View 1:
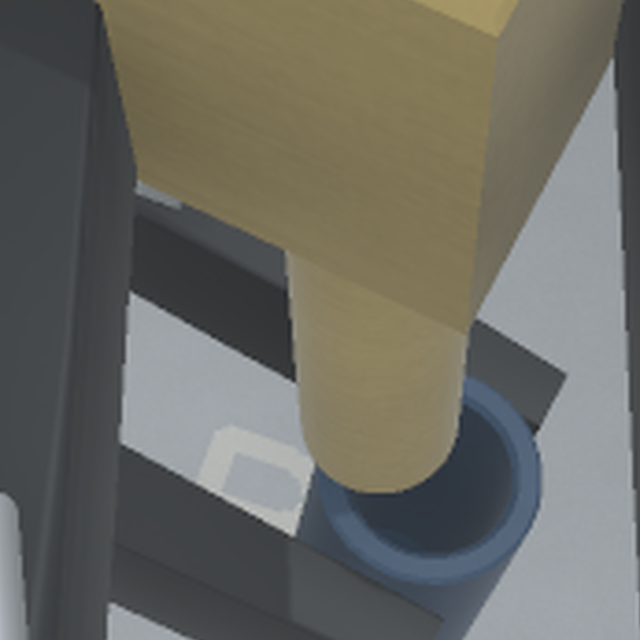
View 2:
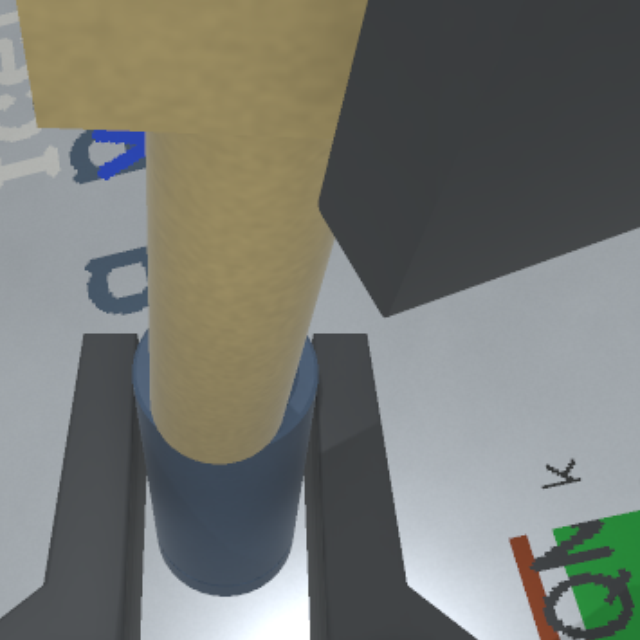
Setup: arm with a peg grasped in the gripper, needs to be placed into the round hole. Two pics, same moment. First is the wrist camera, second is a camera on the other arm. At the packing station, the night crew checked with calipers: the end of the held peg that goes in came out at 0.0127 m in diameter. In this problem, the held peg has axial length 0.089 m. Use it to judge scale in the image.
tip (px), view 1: (379, 417)
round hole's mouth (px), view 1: (431, 471)
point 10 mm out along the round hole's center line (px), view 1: (449, 430)
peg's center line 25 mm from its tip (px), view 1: (380, 299)
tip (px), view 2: (217, 400)
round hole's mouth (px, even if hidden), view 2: (225, 368)
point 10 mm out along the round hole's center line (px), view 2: (225, 312)
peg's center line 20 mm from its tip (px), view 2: (231, 299)
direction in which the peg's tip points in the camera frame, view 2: [-0.06, 0.35, 0.94]
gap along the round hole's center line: 3.6 mm
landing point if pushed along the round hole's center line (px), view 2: (217, 418)
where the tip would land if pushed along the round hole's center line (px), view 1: (374, 432)

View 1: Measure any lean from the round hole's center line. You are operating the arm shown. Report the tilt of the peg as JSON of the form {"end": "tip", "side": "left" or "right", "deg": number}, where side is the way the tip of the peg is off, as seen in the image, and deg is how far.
{"end": "tip", "side": "right", "deg": 6}

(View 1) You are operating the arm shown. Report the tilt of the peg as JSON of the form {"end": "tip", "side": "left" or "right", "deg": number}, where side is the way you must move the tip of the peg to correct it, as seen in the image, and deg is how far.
{"end": "tip", "side": "left", "deg": 6}

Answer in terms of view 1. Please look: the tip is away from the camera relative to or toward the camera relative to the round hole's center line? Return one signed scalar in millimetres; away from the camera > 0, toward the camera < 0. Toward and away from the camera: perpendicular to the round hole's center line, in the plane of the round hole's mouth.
+1.4

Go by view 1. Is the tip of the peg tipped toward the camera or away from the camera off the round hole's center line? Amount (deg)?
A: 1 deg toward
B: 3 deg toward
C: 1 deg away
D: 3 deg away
D

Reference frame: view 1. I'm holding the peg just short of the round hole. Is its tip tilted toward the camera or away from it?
Away from the camera.

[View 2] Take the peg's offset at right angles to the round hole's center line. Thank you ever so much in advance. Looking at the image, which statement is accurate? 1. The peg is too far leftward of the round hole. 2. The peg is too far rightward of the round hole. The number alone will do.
1

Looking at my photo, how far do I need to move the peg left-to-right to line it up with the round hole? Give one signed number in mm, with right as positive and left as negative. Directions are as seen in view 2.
+0.8 mm

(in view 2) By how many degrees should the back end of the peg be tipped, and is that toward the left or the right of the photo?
3°, toward the left.

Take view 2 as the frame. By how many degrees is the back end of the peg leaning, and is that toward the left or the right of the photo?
3°, toward the right.
